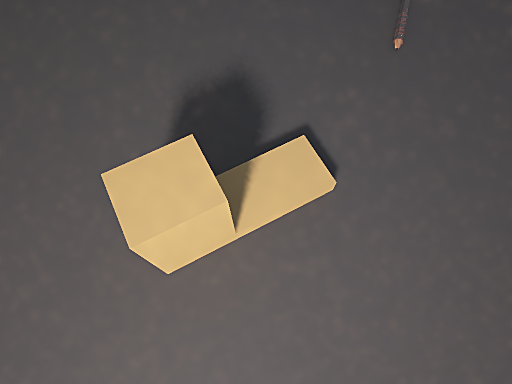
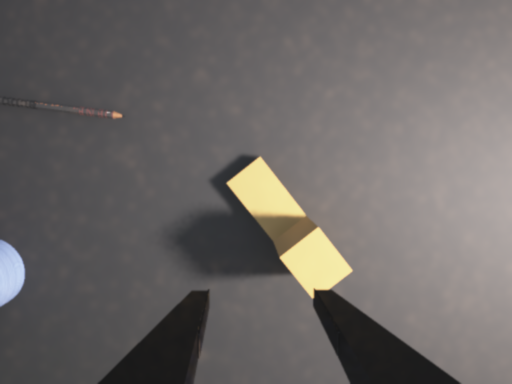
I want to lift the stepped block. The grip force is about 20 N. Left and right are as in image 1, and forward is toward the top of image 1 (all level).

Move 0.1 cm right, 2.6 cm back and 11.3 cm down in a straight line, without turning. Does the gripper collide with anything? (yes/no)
no
